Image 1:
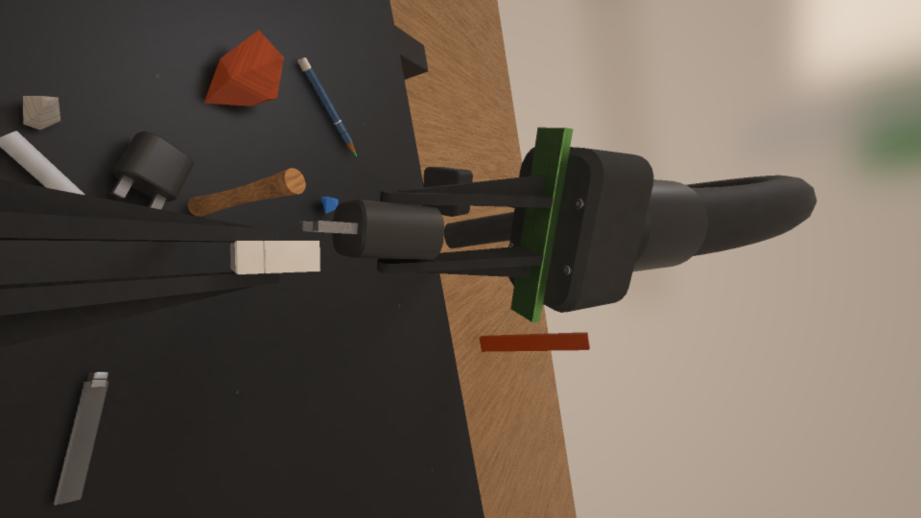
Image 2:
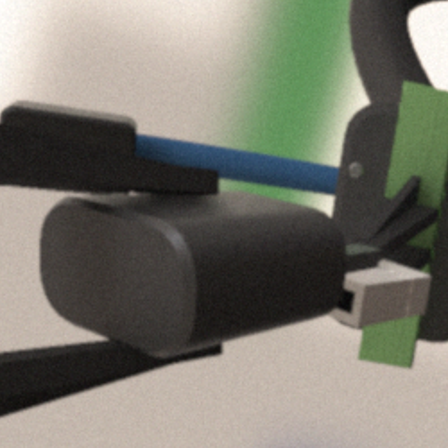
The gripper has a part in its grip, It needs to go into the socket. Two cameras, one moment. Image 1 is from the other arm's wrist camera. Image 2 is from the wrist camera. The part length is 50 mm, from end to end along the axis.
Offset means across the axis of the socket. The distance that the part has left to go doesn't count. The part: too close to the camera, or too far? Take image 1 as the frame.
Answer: Too far
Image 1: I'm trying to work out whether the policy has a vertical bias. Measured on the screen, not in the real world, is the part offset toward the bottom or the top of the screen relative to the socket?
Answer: Top
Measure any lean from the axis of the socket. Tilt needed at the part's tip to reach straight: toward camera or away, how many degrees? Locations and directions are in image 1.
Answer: Away, 2°
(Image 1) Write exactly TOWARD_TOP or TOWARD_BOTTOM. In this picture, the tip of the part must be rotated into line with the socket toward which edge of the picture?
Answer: TOWARD_BOTTOM
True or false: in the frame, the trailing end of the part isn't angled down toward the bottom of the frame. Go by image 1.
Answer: False
